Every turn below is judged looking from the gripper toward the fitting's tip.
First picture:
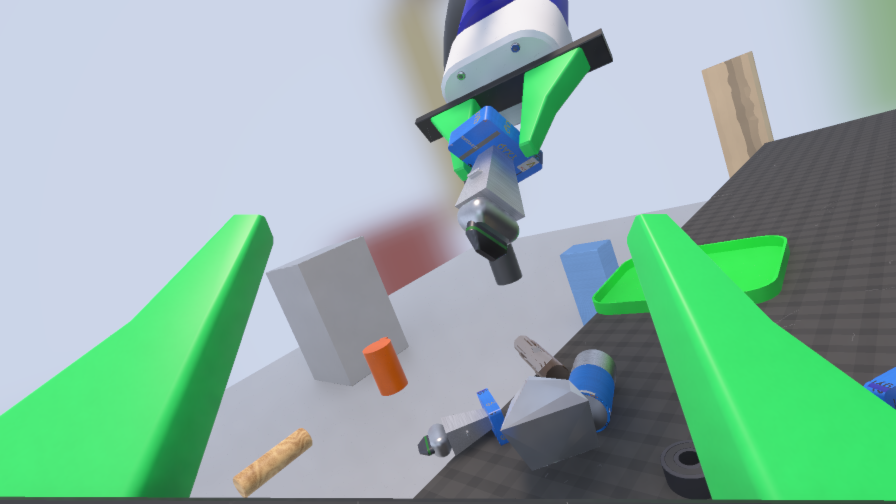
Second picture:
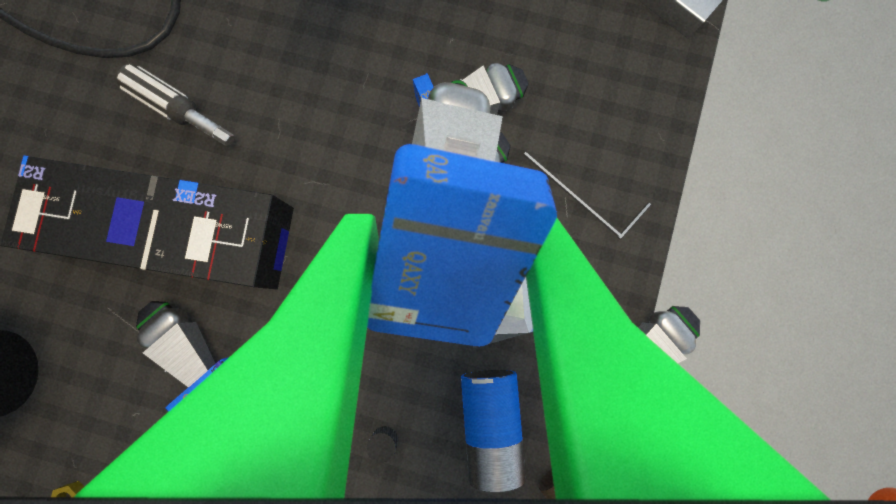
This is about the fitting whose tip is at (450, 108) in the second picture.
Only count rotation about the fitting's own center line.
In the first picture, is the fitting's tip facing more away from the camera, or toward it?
Toward

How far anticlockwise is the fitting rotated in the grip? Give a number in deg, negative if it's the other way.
-14

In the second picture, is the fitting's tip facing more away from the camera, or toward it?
Away
